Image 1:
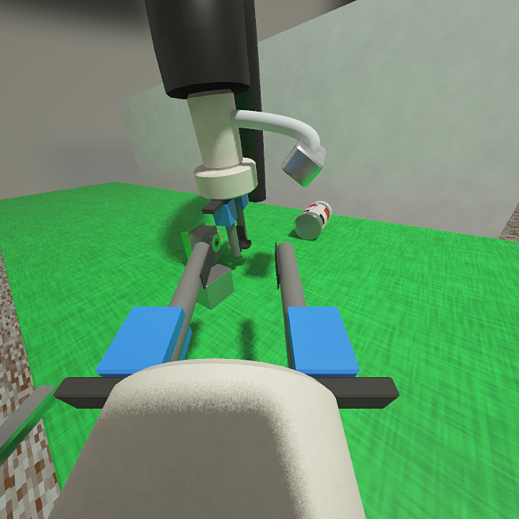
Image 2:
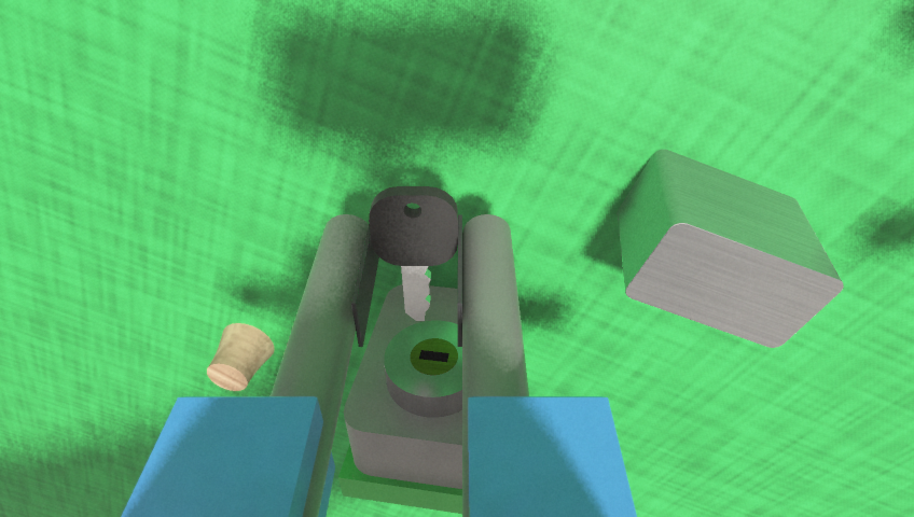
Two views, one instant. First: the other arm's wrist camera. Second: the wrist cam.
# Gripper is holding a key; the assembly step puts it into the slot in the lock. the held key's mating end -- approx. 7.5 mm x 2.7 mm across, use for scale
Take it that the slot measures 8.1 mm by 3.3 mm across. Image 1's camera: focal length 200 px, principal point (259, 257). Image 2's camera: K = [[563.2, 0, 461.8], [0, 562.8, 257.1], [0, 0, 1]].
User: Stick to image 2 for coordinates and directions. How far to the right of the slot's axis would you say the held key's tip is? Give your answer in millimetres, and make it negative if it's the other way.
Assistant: -3.1
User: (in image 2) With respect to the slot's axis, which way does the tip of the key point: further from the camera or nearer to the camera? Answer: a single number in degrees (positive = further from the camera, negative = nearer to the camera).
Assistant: 0
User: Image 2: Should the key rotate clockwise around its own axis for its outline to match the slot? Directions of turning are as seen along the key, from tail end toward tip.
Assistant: yes
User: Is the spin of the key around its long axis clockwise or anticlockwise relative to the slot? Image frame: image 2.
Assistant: anticlockwise
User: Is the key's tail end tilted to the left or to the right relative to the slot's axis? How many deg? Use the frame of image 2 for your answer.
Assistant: 0°
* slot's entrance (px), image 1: (216, 242)
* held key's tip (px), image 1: (226, 242)
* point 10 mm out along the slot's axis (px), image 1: (222, 243)
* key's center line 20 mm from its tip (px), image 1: (238, 243)
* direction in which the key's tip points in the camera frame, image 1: [-0.96, -0.10, 0.28]
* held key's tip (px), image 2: (420, 317)
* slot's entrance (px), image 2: (434, 356)
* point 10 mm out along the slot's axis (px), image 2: (432, 331)
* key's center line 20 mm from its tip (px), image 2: (416, 258)
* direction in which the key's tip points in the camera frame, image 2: [0.00, 0.78, 0.63]
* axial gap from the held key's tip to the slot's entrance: 14.8 mm
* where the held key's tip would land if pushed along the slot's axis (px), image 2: (423, 354)
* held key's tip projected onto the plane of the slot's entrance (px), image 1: (217, 242)
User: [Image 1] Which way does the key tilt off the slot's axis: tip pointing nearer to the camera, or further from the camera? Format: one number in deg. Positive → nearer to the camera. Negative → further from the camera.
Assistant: 0
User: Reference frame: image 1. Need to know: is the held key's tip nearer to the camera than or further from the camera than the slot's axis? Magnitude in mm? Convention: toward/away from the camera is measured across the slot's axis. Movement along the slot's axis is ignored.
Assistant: further, 2.9 mm
